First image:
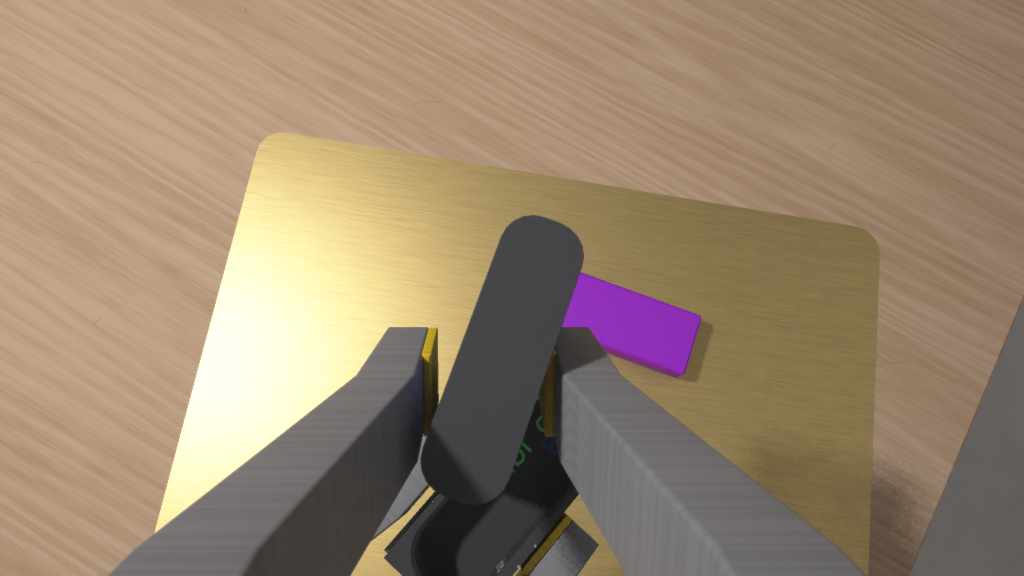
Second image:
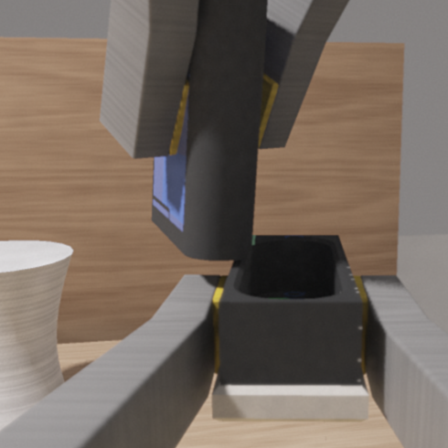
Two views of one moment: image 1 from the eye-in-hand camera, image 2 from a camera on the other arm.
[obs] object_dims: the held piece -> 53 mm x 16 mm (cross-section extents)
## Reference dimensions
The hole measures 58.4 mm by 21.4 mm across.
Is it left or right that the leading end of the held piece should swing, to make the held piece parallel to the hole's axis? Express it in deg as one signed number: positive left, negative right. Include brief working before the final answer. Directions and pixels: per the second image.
Leading end at (196, 235)
50 mm back along its center line: (205, 35)
If it were straight, that would be at (191, 35)
The difference has a component of 14.7 px right
At about 4.12 px/mm, that's 14.7 / 4.12 = 3.6 mm
Its tail end leans asin(3.6 / 50) = 4° that way, so its leading end points left
=> -4
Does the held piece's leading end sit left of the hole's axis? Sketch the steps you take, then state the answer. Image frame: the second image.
Leading end at (196, 235), hole at (290, 261)
Gap along the axis ≈ 2.5 mm
Pushed straight in, it lands at (196, 245)
Its miss has a component of 93.3 px left
Scale that way ≈ 4.06 px/mm
Offset = 93.3 / 4.06 = 23.0 mm
=> Yes
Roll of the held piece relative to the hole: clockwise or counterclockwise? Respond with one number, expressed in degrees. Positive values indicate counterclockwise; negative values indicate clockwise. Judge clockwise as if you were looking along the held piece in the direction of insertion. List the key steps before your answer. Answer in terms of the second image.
Across its leading end, its midline runs from (165, 236) to (226, 235)
Matched to the hole, that would run from (165, 233) to (227, 238)
So it's rolled about 22° counterclockwise
=> 22
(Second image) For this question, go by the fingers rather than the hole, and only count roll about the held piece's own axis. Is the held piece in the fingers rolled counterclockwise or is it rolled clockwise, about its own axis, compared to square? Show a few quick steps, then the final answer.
Across its leading end, its midline runs from (165, 236) to (226, 235)
Square in the fingers, that would run from (169, 238) to (221, 233)
So it's rolled about 20° clockwise
=> Clockwise
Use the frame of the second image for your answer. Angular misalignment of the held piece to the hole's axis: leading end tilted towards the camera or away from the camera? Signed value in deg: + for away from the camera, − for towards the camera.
0
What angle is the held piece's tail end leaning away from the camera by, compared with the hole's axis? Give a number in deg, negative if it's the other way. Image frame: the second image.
0
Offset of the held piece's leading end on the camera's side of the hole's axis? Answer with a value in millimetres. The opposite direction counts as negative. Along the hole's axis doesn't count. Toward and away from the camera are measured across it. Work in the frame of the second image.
-19.8
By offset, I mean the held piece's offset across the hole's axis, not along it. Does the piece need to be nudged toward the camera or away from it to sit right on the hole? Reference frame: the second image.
Toward it
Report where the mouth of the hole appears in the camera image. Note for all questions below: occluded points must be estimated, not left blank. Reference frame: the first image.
(508, 494)
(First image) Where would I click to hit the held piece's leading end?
(484, 376)
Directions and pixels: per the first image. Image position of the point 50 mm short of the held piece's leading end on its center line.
(500, 359)
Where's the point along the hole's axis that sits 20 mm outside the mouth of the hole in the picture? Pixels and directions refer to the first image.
(512, 497)
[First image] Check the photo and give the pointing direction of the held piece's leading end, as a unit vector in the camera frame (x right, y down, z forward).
[-0.09, 0.19, 0.98]
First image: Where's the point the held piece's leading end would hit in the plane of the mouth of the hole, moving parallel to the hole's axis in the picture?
(484, 377)
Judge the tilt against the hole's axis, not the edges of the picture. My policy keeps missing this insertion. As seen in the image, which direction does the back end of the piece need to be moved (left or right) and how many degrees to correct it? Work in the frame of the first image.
Left, 3 degrees
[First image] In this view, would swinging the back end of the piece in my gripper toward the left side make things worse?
No
